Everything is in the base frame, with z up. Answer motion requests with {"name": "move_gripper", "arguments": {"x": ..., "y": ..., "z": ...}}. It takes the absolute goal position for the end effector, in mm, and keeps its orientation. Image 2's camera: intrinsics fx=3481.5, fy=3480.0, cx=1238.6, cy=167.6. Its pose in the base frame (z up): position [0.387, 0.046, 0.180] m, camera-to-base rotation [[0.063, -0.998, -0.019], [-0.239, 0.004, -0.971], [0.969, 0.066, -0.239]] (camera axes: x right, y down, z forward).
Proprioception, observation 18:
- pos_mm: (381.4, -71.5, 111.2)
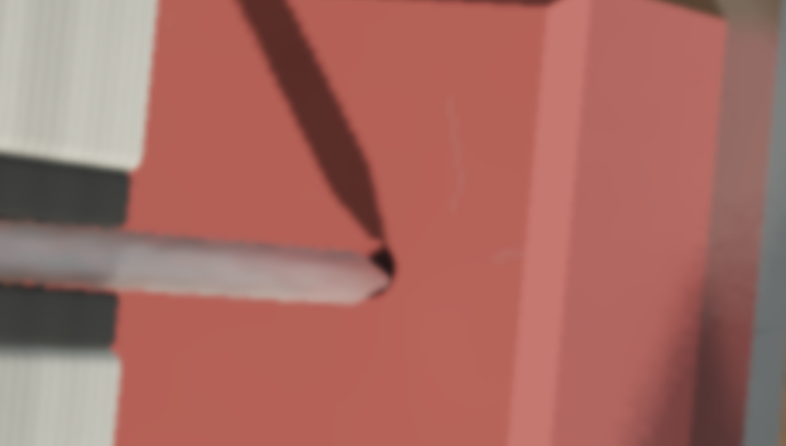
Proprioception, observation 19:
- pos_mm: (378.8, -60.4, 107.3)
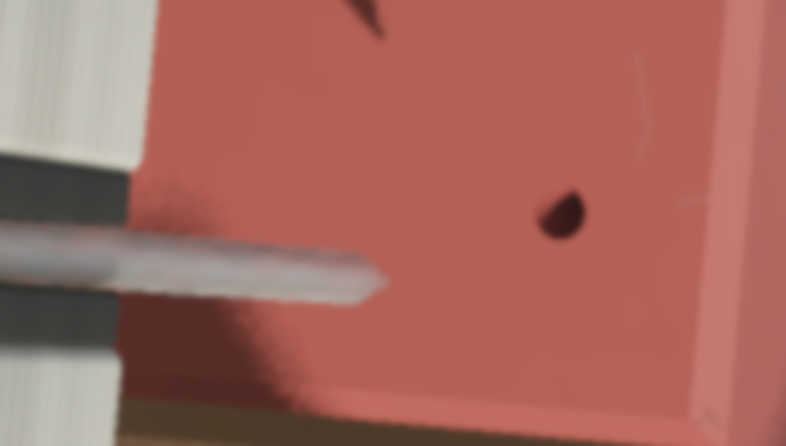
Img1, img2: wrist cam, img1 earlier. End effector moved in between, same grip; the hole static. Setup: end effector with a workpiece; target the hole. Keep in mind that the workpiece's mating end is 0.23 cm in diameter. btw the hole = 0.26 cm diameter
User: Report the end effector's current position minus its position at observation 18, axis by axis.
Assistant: (-2.6, 11.1, -3.9)

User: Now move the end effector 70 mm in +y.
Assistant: {"name": "move_gripper", "arguments": {"x": 378.8, "y": 9.6, "z": 107.3}}
